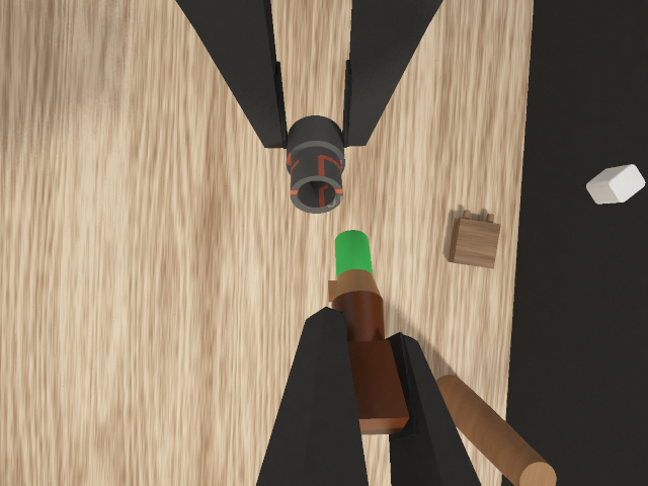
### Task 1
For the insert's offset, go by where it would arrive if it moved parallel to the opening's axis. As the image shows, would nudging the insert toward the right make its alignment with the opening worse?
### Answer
Yes
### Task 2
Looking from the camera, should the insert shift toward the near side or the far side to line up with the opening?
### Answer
Near side
